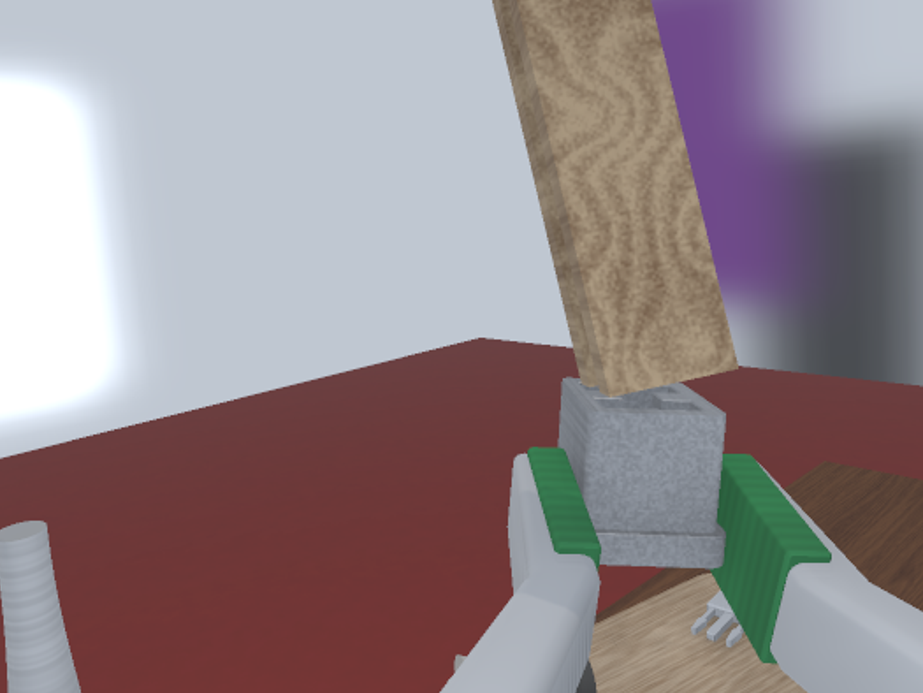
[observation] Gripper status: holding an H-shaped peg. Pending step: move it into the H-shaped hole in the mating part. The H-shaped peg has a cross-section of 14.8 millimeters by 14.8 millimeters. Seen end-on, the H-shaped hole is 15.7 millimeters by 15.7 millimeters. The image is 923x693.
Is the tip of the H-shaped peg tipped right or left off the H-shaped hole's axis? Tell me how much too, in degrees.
17 deg right

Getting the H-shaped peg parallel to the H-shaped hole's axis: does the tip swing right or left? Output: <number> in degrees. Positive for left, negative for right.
+17

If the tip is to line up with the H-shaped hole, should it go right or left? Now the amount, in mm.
2 mm left

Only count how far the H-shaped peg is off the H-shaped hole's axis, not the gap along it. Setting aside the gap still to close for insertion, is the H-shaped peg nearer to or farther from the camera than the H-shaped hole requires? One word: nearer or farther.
nearer

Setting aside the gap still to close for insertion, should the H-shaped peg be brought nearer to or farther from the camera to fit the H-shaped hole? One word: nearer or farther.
farther

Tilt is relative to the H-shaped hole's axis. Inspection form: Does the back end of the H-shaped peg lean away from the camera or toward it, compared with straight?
The back end leans 4° away from the camera.

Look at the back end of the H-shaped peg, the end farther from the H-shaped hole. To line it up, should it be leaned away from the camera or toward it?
Toward it
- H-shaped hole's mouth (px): (638, 395)
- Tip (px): (653, 376)
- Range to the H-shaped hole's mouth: 13.2 cm
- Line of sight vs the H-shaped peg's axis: 81 deg
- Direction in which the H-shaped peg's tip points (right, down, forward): [0.22, 0.97, -0.02]
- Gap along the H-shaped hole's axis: 11 mm
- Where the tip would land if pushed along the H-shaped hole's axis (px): (647, 460)
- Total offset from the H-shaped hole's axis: 32 mm
